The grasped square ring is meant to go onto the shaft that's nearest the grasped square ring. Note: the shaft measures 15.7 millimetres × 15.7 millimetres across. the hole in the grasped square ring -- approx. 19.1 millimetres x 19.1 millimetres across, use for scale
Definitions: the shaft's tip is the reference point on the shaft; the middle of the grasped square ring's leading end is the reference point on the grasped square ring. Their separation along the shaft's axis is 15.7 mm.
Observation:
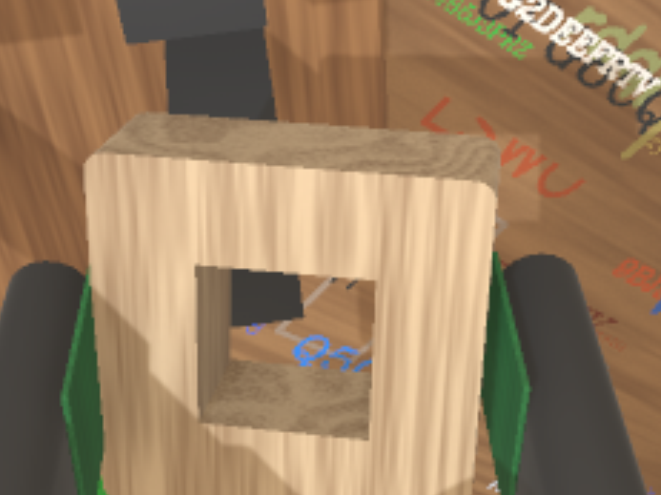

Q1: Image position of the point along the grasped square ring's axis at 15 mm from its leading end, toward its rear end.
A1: (284,352)
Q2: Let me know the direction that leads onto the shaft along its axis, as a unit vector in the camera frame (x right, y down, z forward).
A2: [-0.13, -0.72, 0.68]
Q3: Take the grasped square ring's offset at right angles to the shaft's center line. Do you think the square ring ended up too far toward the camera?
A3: Yes
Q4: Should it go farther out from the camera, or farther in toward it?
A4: Farther out from the camera, 14.2 mm.
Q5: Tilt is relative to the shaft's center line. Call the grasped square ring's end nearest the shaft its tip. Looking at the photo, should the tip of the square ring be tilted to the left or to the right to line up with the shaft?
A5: To the left.
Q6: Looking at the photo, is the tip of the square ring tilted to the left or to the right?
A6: To the right.
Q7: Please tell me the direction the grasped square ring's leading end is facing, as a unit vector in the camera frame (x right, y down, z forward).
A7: [0.15, -0.39, 0.91]
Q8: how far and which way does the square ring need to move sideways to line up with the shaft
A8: 8.3 mm left
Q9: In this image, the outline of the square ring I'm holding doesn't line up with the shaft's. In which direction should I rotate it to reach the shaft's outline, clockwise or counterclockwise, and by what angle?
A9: Counterclockwise, 5°.
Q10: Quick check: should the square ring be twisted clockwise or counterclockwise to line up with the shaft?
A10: counterclockwise
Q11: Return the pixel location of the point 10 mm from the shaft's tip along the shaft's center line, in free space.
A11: (247,344)
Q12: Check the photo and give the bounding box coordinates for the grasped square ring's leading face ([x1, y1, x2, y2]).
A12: [129, 110, 502, 466]
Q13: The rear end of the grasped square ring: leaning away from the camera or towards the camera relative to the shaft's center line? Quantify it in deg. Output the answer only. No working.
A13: towards, 24°
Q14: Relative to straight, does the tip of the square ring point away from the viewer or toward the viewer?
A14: away
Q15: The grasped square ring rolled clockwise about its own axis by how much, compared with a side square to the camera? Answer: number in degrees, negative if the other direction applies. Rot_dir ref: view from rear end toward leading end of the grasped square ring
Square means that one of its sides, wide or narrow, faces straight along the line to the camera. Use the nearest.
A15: -20
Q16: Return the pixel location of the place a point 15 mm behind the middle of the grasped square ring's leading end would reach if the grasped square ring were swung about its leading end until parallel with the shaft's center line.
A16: (324,395)
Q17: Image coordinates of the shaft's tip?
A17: (242,288)
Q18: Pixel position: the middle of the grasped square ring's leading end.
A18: (309,295)
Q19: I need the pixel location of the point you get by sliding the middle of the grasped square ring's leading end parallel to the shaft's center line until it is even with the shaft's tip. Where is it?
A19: (295,204)
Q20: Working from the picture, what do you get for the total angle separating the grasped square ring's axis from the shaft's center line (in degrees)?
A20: 28°
